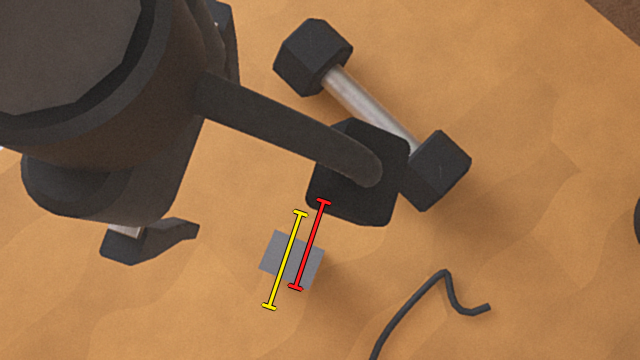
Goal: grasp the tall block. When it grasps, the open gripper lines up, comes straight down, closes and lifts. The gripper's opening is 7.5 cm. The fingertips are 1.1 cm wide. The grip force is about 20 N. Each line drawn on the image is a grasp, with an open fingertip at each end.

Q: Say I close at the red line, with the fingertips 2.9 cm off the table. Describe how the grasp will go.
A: It's held firmly, and lifts cleanly.
